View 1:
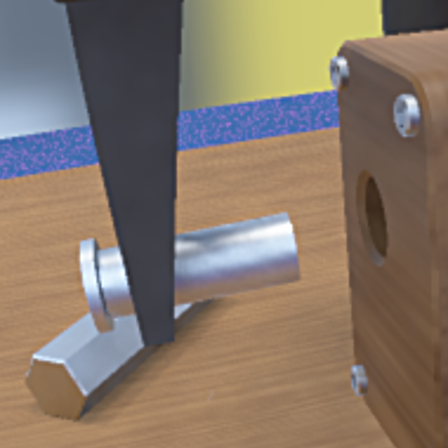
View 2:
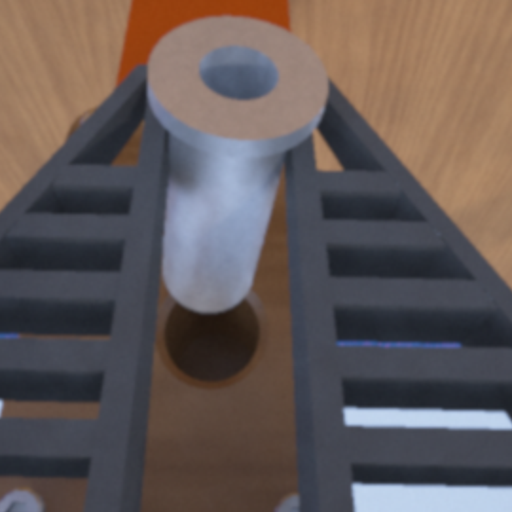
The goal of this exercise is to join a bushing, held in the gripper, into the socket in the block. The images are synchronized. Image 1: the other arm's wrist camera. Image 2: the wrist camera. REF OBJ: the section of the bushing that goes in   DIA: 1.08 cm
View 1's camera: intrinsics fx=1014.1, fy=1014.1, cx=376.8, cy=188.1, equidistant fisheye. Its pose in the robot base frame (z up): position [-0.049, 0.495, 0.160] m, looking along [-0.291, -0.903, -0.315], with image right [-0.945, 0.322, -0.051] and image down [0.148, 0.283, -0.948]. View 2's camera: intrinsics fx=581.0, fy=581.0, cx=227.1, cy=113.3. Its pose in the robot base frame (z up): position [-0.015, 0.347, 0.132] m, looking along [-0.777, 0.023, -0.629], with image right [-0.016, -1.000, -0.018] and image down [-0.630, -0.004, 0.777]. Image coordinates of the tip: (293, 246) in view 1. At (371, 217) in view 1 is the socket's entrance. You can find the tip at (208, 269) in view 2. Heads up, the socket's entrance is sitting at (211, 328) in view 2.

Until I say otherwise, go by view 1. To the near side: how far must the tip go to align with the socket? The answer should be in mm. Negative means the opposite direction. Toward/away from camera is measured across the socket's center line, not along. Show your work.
View 1: tip at (293, 246), socket at (371, 217)
View 2: tip at (208, 269), socket at (211, 328)
Let g be the gap along the axis, d the offset away from view 1's camera, and s the offset downward in view 1
s ≈ 2.5 mm
In view 1 it looks 12.7 mm out along the axis: 0.96 g + 0.28 d = 12.7
In view 2 it looks 0.4 mm across the axis (right is positive): 0.97 d - 0.23 s = 0.4
Solving: g = 12.9 mm, d = 1.0 mm
=> 1.0

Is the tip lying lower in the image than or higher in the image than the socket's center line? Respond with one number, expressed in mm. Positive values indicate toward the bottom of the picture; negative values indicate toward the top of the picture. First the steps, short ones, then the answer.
Tip at (293, 246), socket at (371, 217)
Gap along the axis ≈ 12.9 mm
Pushed straight in, it lands at (372, 233)
Its miss has a component of 15.6 px toward the bottom of the picture
Scale that way ≈ 6.33 px/mm
Offset = 15.6 / 6.33 = 2.5 mm
=> 2.5

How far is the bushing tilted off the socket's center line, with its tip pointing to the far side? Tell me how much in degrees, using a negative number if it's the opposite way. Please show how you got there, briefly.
If it were straight, the bushing would be seen about 78° from end-on
It's seen about 86° from end-on
Its rear end leans 86 - 78 = 8° to the far side, so its tip points to the near side
=> -8

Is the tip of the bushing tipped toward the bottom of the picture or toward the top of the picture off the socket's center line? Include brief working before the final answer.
Tip at (293, 246)
30 mm back along its center line: (104, 284)
If it were straight, that would be at (101, 278)
The difference has a component of 7.1 px toward the bottom of the picture
At about 6.57 px/mm, that's 7.1 / 6.57 = 1.1 mm
Its rear end leans asin(1.1 / 30) = 2° that way, so its tip points toward the top of the picture
=> up
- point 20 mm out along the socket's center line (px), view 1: (247, 238)
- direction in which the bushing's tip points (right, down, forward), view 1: [0.97, -0.19, 0.16]
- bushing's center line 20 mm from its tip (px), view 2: (224, 165)
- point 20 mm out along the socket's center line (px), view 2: (204, 264)
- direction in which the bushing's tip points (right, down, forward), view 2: [-0.10, 0.69, 0.72]
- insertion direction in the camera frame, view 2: [0.02, 0.63, 0.78]
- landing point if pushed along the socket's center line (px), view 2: (212, 308)

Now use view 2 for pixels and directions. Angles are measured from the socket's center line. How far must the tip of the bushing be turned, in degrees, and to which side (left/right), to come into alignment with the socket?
7 degrees, right
